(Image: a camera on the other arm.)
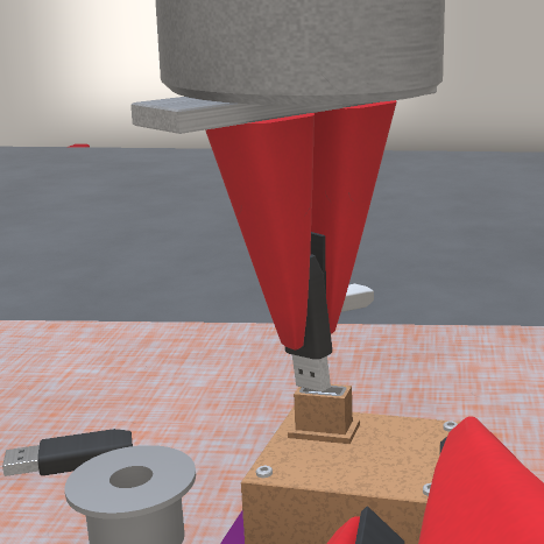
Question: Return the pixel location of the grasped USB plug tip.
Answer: [313, 386]

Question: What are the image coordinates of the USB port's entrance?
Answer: [323, 389]

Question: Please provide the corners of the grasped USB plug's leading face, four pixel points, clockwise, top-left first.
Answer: [295, 386], [305, 381], [331, 387], [322, 392]

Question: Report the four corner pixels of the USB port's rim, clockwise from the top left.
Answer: [306, 384], [343, 388], [339, 394], [302, 391]

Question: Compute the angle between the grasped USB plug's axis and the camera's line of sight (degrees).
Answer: 68 degrees

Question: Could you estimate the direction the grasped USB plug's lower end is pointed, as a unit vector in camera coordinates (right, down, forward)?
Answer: [0.10, 0.97, 0.24]

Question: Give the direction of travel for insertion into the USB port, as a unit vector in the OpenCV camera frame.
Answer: [0.01, 0.96, 0.28]

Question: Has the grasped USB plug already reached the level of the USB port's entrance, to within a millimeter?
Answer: yes

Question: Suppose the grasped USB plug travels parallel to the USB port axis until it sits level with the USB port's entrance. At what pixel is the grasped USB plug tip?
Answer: [313, 389]

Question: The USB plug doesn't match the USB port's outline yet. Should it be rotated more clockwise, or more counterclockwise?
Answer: It should be rotated more counterclockwise.

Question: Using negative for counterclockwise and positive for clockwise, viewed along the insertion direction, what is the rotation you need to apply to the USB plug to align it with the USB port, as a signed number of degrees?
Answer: -27°

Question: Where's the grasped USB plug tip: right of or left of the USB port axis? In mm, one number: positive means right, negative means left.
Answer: -3.1

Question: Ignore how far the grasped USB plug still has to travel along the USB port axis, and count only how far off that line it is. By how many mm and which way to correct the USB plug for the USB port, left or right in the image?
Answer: 3.1 mm right

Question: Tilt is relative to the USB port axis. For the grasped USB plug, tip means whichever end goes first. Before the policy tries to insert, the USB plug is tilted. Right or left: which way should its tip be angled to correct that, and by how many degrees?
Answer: Left, 5 degrees

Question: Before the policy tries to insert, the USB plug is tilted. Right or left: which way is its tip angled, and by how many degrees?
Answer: Right, 5 degrees

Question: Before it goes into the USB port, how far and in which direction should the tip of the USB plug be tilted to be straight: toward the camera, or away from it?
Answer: 3° away from the camera

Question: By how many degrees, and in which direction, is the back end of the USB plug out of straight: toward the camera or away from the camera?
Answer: 3°, away from the camera
